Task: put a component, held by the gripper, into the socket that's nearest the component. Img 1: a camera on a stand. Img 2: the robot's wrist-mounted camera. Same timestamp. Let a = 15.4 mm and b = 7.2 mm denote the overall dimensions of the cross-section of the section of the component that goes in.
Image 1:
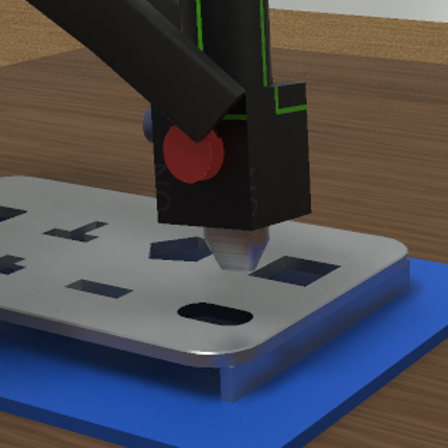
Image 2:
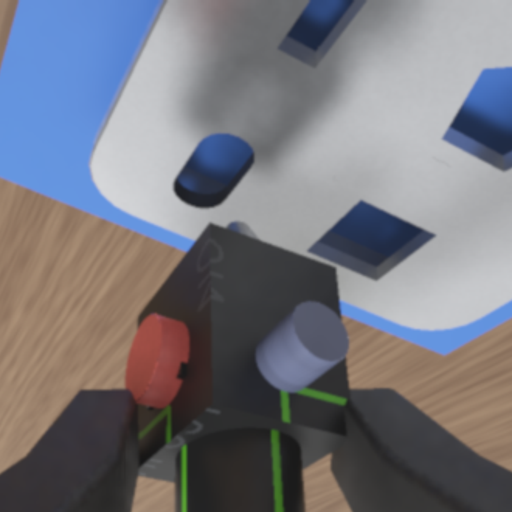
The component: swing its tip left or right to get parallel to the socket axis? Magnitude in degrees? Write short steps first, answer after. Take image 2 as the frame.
Tip at (230, 238)
30 mm back along its center line: (235, 401)
If it were straight, that would be at (208, 404)
The difference has a component of 25.8 px right
At about 6.95 px/mm, that's 25.8 / 6.95 = 3.7 mm
Its back end leans asin(3.7 / 30) = 7° that way, so its tip points left
Final answer: Right, 7°
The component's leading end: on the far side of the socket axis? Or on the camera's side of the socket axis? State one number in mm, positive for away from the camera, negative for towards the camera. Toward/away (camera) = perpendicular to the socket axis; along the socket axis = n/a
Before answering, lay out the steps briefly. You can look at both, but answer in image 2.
Image 2: tip at (230, 238), socket at (212, 173)
Image 1: tip at (238, 268), socket at (215, 314)
Let g be the gap along the axis, d the offset away from image 2's camera, and s the offset to the right in image 2
s ≈ 4.2 mm
In image 2 it looks 9.3 mm out along the axis: 0.73 g + 0.69 d - 0.02 s = 9.3
In image 1 it looks 9.3 mm out along the axis: 0.93 g - 0.09 d + 0.35 s = 9.3
Solving: g = 8.8 mm, d = 4.3 mm
Final answer: 4.3
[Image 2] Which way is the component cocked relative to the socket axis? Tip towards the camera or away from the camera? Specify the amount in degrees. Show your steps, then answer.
Tip at (230, 238)
30 mm back along its center line: (235, 401)
If it were straight, that would be at (208, 404)
The difference has a component of 4.2 px towards the camera
At about 3.09 px/mm, that's 4.2 / 3.09 = 1.4 mm
Its back end leans asin(1.4 / 30) = 3° that way, so its tip points away from the camera
Final answer: Away, 3°
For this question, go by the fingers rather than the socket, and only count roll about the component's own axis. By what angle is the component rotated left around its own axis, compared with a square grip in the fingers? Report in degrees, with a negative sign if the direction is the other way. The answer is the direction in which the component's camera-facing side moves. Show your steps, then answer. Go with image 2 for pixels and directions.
Across its tip, its midline runs from (219, 234) to (240, 241)
Square in the fingers, that would run from (218, 238) to (242, 237)
So it's rolled about 27° right
Final answer: -27
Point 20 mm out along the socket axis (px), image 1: (211, 223)
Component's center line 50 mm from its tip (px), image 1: (225, 31)
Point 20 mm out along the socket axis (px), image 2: (197, 275)
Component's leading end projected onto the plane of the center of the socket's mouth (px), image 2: (235, 195)
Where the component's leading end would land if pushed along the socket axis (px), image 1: (239, 307)
